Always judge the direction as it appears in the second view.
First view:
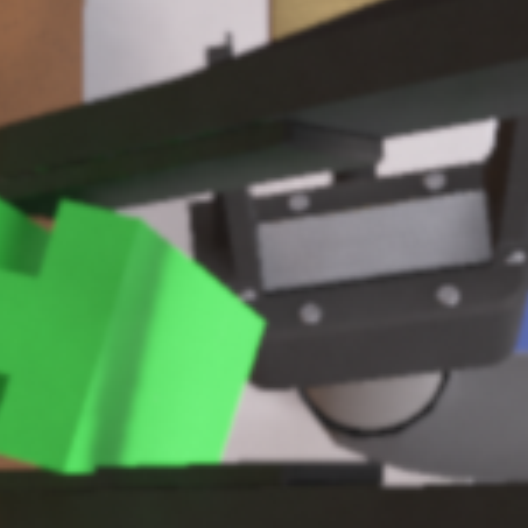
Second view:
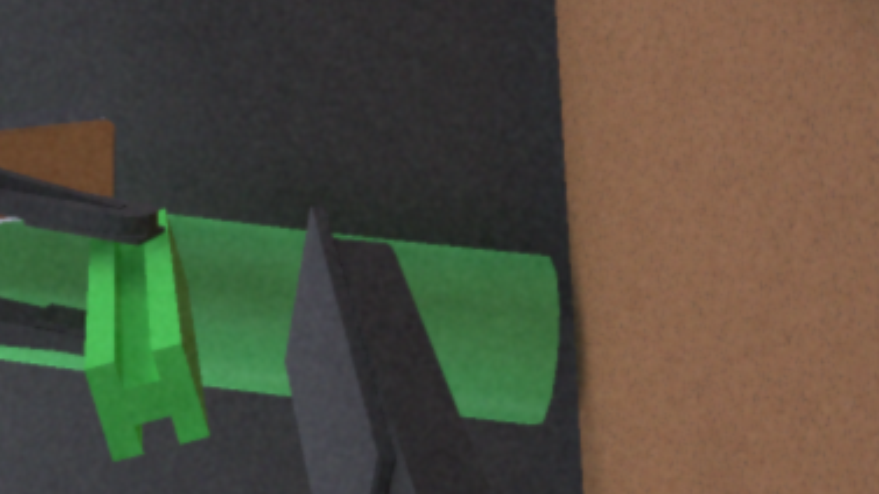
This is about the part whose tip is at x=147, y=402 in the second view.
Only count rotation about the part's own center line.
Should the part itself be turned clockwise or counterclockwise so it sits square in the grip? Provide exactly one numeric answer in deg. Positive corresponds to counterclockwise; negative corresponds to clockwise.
-17
